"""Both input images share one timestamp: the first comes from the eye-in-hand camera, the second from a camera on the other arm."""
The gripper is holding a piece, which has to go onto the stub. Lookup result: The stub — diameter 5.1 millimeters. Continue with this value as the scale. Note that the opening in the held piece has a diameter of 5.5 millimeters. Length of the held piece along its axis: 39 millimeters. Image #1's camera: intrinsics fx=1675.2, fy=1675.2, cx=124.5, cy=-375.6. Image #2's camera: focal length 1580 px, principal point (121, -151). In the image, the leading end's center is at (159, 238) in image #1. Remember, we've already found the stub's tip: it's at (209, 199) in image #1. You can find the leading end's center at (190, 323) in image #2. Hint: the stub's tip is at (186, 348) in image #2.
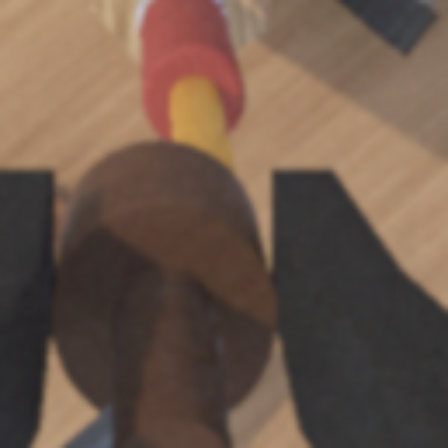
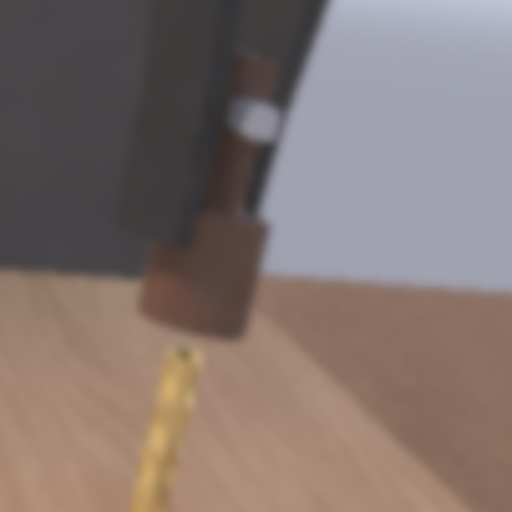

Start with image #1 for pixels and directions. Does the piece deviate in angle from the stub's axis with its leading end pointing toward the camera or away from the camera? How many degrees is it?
0°
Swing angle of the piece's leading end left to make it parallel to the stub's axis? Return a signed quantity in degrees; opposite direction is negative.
0
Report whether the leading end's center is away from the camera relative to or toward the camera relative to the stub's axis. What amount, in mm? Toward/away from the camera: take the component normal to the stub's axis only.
Away, 1.2 mm
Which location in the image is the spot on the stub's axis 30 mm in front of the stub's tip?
(233, 351)
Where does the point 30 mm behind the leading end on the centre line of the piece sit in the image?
(169, 408)
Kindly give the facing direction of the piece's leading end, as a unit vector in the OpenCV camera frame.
[0.00, 0.02, 1.00]
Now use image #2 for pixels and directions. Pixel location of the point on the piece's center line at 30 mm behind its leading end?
(238, 115)
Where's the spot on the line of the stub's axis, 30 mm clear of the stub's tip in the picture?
(233, 143)
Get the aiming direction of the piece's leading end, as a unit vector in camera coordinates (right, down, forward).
[-0.23, 0.97, -0.09]
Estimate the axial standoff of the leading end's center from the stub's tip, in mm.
4.4 mm
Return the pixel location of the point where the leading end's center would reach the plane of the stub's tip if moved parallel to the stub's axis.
(183, 354)
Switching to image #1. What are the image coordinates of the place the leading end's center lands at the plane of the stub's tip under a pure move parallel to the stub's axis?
(158, 220)
